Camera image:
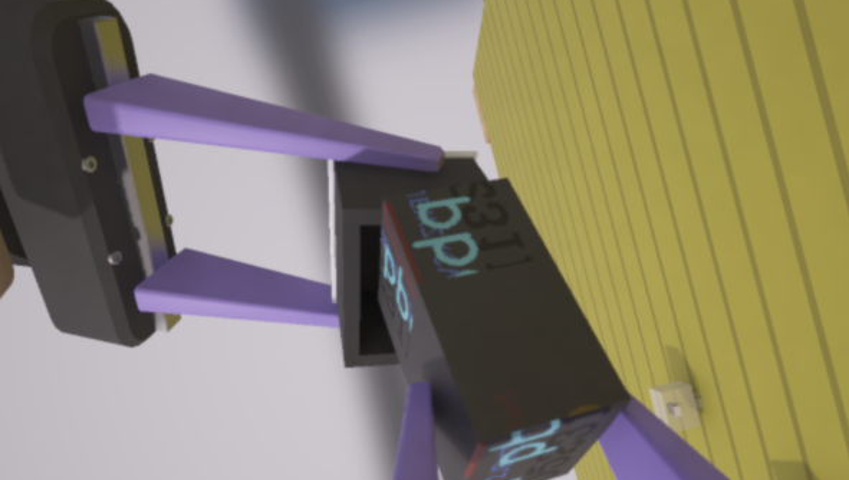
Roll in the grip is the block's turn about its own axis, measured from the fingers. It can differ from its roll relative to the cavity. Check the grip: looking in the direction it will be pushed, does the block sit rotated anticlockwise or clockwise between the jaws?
It sits rotated clockwise between the jaws.
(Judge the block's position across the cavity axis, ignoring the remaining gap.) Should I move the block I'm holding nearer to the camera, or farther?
I should move it farther.
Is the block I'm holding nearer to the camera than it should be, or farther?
It's nearer than it should be.
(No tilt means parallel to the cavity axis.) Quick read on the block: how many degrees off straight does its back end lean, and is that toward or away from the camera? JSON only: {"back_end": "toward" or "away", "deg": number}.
{"back_end": "away", "deg": 22}
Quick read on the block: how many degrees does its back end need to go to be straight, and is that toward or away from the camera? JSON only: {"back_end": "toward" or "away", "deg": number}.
{"back_end": "toward", "deg": 22}
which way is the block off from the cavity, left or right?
right
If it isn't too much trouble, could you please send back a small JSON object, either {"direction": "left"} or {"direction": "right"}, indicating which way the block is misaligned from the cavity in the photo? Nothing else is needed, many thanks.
{"direction": "right"}
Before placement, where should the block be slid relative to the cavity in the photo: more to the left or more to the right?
It should be slid more to the left.
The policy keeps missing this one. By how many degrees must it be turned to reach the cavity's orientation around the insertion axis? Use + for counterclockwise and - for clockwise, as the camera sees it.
-4°
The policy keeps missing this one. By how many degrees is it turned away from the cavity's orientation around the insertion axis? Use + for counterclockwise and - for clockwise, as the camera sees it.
4°
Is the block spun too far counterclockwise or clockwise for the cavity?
Counterclockwise
